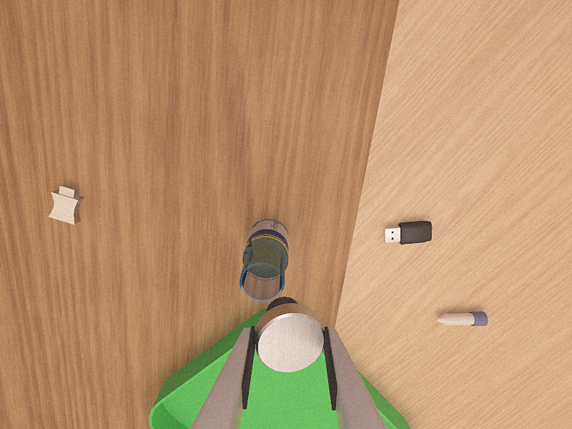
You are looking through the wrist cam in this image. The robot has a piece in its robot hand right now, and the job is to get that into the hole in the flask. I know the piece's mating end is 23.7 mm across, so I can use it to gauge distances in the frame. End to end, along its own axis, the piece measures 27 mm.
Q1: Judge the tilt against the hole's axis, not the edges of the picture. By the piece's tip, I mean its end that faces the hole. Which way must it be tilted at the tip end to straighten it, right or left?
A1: right

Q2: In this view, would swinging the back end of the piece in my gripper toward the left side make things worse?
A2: No

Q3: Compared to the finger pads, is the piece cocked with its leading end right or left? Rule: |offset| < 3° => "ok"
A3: Left

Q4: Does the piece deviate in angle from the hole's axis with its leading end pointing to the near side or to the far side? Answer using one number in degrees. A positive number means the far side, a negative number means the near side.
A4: 2

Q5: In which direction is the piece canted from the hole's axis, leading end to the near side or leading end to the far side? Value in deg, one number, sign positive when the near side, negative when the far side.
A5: -2

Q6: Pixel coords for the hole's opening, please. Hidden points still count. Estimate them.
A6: (262, 282)

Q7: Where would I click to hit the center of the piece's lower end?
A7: (283, 311)

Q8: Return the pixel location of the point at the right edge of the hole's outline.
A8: (282, 284)

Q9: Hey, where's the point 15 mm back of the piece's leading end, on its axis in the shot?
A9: (287, 328)

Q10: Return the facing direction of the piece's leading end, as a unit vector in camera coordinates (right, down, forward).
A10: [-0.15, -0.31, 0.94]

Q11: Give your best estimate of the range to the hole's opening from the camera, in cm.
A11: 21.7 cm

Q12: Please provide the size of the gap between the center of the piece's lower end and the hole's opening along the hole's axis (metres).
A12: 0.0264

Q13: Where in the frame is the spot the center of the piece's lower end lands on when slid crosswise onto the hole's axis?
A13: (258, 307)

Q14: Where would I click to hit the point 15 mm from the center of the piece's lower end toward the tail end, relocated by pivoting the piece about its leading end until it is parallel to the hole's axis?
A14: (282, 329)

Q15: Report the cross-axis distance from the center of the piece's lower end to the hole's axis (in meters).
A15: 0.0136
